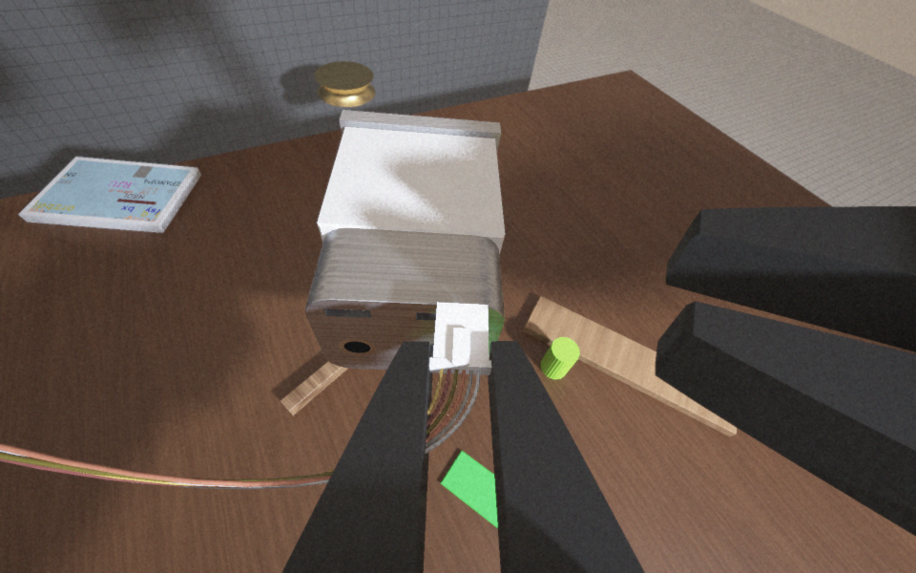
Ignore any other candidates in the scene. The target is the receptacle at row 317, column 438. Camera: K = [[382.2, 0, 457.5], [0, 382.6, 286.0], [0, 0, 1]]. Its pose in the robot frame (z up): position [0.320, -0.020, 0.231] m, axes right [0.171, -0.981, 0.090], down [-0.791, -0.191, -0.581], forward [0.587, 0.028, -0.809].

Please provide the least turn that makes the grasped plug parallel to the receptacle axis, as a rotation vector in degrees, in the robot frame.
[0, -1, 2]
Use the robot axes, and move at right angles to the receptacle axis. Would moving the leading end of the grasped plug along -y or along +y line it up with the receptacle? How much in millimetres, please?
+y, 6.4 mm
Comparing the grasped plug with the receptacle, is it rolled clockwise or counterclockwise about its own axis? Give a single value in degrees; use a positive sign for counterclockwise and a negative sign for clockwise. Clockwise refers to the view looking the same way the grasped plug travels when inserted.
+3.0
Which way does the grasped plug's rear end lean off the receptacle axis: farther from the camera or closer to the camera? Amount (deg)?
Closer, 0.8 degrees
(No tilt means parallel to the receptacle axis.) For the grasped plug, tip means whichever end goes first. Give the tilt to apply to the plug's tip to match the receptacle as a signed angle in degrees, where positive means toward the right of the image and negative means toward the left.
-2.1°
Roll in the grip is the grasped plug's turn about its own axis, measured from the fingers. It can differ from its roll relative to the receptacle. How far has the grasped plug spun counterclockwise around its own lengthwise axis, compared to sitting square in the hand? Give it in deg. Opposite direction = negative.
-2.2
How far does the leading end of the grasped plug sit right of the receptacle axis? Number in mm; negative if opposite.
+7.6
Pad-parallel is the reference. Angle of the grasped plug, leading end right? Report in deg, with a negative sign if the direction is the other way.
+2.1
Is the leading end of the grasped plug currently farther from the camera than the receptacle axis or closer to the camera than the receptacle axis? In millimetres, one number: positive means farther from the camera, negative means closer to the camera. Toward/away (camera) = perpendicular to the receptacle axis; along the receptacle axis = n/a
-17.0
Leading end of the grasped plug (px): [462, 306]
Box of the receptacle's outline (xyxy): [416, 312, 461, 321]
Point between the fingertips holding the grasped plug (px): [460, 357]
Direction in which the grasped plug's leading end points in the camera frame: [0.03, -0.80, 0.59]
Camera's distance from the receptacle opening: 13.3 cm
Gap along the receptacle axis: 6.6 mm
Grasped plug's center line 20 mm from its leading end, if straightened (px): [463, 369]
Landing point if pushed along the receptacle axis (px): [462, 289]
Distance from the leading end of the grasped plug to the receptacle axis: 18.6 mm
